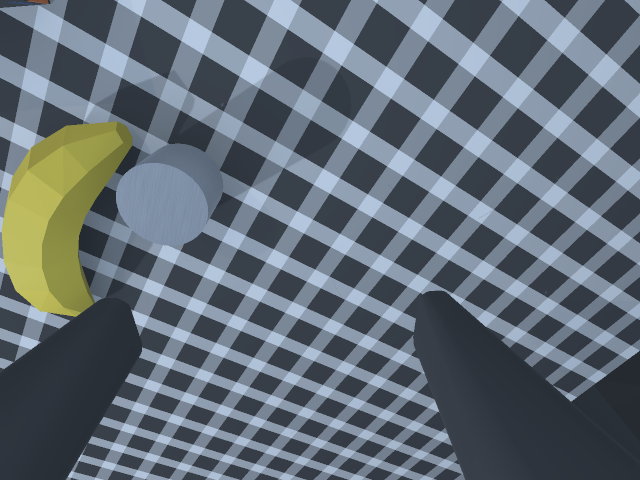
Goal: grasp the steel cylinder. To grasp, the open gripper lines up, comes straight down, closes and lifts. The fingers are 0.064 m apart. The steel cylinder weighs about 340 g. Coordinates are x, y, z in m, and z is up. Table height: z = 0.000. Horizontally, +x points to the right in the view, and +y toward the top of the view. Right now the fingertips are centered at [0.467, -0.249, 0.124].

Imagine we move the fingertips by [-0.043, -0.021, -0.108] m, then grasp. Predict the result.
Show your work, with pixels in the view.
Open fingertips: [149, 214] and [274, 211]
Their height above the table: 0.016 m
Way in: a finger hits the steel cylinder at [124, 216].
Answer: A finger hits the steel cylinder on the way in.

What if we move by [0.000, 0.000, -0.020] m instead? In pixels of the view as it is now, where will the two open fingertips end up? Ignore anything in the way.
[166, 275] and [397, 270]

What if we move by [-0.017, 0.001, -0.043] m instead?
[136, 233] and [332, 229]
